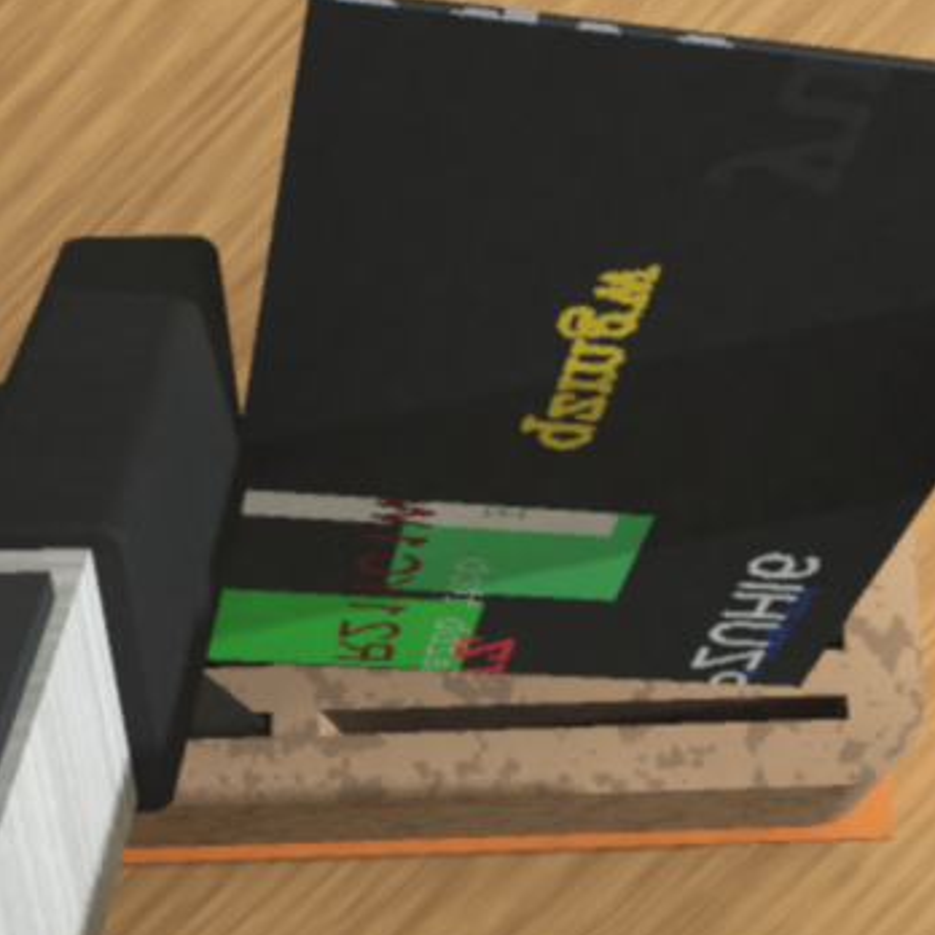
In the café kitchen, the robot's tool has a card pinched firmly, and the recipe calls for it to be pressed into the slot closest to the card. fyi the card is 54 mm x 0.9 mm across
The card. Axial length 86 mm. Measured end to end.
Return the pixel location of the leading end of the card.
(512, 671)
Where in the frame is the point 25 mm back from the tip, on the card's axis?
(568, 539)
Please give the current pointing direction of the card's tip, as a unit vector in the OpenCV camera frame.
[-0.26, 0.52, 0.81]
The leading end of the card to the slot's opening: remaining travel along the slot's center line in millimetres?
Unclear from nearly end-on: about 16 to 41 mm. A side view would settle it.
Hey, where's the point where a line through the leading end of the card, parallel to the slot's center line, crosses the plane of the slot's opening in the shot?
(532, 722)
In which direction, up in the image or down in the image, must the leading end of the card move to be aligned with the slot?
up
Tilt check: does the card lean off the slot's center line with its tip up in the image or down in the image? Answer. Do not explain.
down
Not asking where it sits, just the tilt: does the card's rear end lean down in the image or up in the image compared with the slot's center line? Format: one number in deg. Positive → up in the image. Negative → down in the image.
+17
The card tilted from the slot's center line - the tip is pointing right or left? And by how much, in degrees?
13 deg left
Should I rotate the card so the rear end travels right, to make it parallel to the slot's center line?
no
